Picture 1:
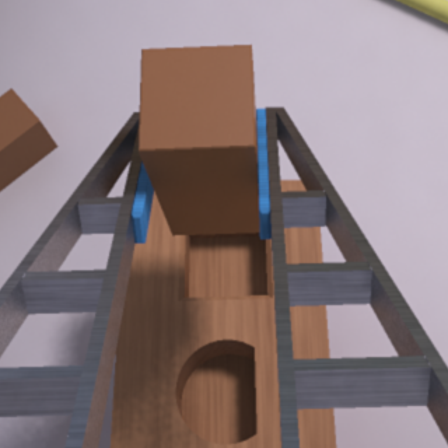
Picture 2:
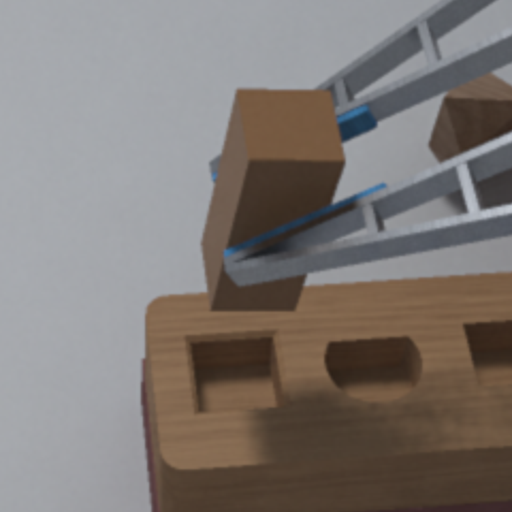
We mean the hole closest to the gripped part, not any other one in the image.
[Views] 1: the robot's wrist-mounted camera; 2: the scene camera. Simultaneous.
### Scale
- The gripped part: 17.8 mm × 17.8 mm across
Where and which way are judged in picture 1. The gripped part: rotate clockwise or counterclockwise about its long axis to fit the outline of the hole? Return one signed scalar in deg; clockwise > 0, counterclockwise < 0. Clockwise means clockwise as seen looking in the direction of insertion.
0
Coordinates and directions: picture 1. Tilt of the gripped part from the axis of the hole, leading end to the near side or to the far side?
far side
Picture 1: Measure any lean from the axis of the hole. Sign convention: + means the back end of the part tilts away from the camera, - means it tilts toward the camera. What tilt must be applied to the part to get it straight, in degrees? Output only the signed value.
+6
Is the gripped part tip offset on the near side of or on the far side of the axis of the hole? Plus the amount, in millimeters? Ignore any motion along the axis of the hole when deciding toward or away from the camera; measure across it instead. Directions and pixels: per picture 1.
0 mm
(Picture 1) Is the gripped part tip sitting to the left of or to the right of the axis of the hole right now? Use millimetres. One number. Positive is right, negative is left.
0
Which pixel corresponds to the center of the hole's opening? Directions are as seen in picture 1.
(225, 255)
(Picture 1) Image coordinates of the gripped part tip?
(216, 192)
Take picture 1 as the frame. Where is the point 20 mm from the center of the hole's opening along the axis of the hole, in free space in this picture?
(220, 221)
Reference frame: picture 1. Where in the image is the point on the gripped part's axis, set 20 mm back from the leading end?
(208, 155)
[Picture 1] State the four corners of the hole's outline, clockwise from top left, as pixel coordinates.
(185, 218), (265, 216), (267, 293), (183, 296)
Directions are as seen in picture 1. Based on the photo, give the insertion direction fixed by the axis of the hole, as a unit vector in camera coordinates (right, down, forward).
[0.04, 0.51, 0.86]
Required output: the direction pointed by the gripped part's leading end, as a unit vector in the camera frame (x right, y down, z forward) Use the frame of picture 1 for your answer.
[0.04, 0.42, 0.91]
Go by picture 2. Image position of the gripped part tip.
(247, 277)
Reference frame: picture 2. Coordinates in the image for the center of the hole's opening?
(237, 371)
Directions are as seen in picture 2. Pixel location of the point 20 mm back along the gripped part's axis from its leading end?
(265, 214)
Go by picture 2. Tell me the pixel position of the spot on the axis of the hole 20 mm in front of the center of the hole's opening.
(242, 319)
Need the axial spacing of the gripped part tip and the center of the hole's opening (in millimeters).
35
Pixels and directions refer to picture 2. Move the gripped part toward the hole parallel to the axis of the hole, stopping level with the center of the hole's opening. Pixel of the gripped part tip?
(237, 370)
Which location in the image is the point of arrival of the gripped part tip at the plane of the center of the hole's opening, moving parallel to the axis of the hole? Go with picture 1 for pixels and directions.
(225, 255)
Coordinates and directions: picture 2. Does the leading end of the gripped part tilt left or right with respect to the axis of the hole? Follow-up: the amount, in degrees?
6 degrees left
